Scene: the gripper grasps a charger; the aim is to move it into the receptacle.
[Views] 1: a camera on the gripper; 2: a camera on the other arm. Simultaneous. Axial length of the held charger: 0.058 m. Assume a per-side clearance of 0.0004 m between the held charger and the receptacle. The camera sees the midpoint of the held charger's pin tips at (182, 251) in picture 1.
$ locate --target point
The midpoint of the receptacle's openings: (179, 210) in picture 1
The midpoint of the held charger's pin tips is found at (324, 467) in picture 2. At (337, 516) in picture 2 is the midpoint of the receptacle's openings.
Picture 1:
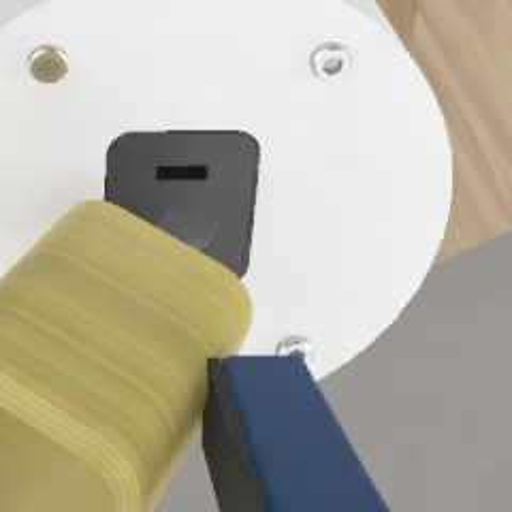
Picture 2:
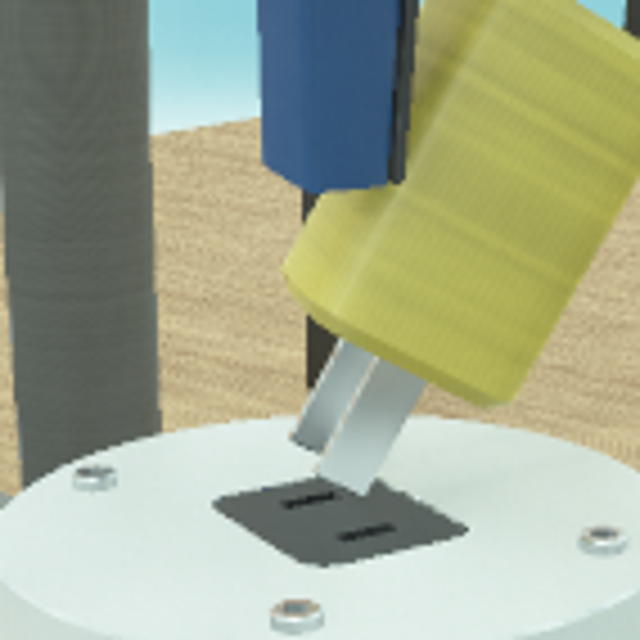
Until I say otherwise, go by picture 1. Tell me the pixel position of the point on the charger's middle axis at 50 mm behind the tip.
(27, 454)

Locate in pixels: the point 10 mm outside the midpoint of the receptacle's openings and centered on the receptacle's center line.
(191, 256)

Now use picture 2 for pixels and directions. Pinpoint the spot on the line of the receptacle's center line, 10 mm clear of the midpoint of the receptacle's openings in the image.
(335, 431)

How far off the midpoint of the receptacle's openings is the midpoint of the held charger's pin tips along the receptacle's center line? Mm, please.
4.8 mm

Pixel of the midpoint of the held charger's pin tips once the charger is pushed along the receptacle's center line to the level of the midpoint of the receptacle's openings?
(325, 507)

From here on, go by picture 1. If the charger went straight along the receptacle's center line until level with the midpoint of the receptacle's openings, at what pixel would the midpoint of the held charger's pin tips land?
(176, 229)

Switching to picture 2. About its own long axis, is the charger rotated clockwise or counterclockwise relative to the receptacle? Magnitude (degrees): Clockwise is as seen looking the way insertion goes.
clockwise, 16.1°

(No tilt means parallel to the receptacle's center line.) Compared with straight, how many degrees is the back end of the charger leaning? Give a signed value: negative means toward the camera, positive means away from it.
+7.2°

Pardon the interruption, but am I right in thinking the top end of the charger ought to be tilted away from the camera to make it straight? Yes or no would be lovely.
No

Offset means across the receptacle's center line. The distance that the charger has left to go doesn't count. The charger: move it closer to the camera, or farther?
Closer

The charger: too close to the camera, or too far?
Too far

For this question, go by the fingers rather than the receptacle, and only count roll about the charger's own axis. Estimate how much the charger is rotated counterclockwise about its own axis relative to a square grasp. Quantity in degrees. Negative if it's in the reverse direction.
-18.4

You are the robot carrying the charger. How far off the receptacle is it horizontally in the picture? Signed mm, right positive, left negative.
-1.4 mm

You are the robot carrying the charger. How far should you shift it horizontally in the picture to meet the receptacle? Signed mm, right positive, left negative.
+1.4 mm

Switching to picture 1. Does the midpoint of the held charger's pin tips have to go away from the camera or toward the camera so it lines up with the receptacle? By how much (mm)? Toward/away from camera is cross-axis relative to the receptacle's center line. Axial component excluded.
toward, 3.0 mm

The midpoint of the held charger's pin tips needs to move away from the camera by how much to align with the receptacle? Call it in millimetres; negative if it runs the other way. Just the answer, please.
-3.0

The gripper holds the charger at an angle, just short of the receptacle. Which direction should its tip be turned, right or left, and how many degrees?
Left, 25.2 degrees

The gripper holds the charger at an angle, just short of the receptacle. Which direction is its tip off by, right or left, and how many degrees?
Right, 25.2 degrees
